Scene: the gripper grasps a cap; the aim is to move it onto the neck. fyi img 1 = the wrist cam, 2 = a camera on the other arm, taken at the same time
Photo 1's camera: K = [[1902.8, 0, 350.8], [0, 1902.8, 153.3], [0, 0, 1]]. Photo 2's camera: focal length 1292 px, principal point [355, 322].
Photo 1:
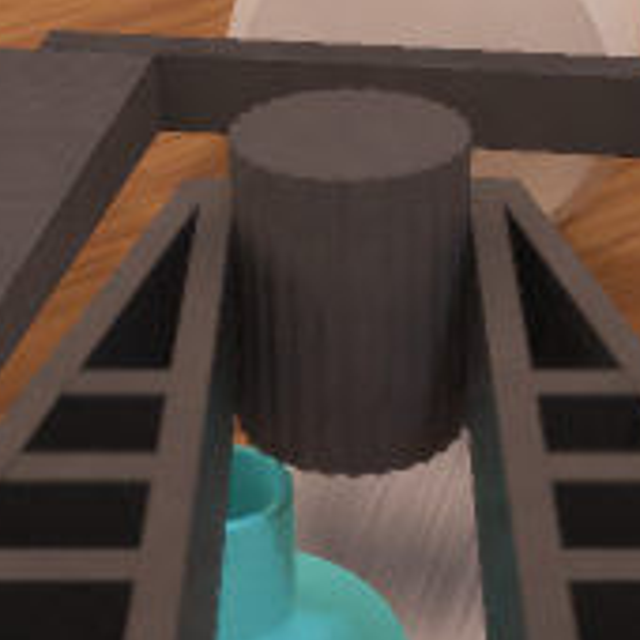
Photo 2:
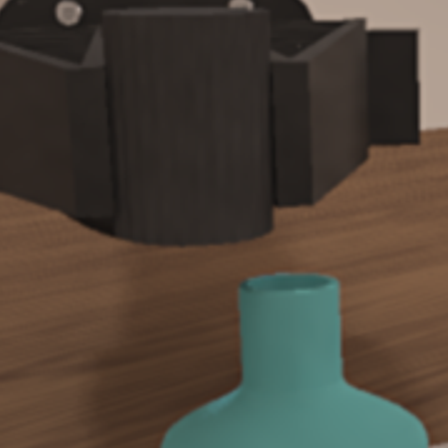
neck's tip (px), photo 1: [222, 485]
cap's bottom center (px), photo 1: [352, 414]
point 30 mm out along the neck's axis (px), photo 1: [209, 146]
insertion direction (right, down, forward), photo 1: [0.00, 0.89, 0.45]
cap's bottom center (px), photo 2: [194, 229]
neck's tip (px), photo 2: [288, 282]
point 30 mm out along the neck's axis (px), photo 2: [278, 11]
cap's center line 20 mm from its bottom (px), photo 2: [187, 46]
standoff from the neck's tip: 6.6 mm
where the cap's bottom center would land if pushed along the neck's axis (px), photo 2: [197, 287]
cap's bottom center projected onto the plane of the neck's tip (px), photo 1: [352, 484]

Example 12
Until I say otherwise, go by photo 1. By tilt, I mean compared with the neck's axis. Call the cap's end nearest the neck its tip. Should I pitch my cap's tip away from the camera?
Yes.
